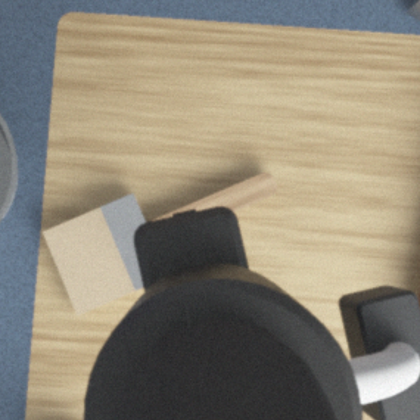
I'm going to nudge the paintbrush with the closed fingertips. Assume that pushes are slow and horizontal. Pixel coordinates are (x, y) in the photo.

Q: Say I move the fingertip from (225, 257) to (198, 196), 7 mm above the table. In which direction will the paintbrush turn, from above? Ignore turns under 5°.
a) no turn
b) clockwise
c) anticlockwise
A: c
